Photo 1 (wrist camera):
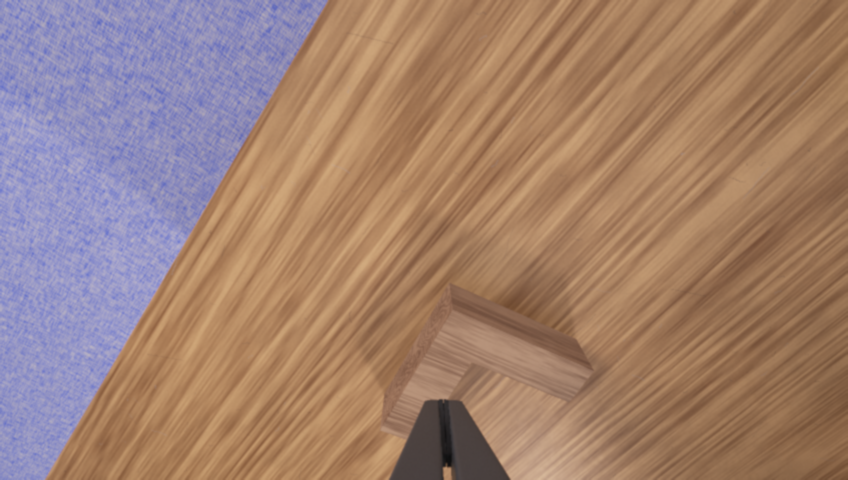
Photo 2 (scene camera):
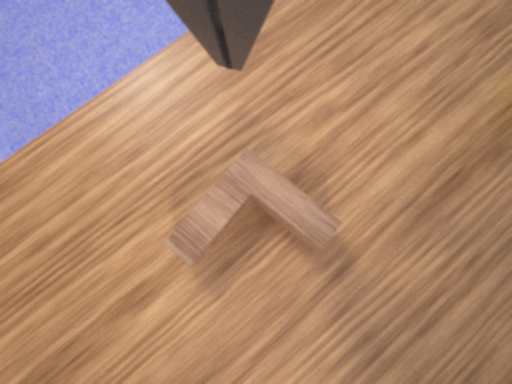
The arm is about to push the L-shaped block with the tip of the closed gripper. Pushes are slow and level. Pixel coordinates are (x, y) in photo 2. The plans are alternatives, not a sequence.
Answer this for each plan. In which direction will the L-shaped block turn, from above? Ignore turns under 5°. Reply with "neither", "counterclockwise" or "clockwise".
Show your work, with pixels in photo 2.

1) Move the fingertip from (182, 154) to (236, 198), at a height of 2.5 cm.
Center of mass: (251, 208)
Looking along the push, its line passes 0.2 cm right of the center of mass.
That leaves almost no lever to turn it.
Answer: neither

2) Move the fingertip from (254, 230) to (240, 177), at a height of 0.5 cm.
Center of mass: (251, 208)
Looking along the push, its line passes 0.2 cm left of the center of mass.
The fingertip meets that side 36° from head-on, so it slides along it, and the force ends up left of the center of mass.
That turns it clockwise.
Answer: clockwise

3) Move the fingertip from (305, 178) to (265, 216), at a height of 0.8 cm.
Center of mass: (251, 208)
Looking along the push, its line passes 1.2 cm left of the center of mass.
Pushing on the left turns it clockwise.
Answer: clockwise

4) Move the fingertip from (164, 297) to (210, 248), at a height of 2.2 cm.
Center of mass: (251, 208)
Looking along the push, its line passes 0.1 cm left of the center of mass.
That leaves almost no lever to turn it.
Answer: neither

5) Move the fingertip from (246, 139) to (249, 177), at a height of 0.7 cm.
Center of mass: (251, 208)
The line of the push goes through the center of mass.
That leaves almost no lever to turn it.
Answer: neither
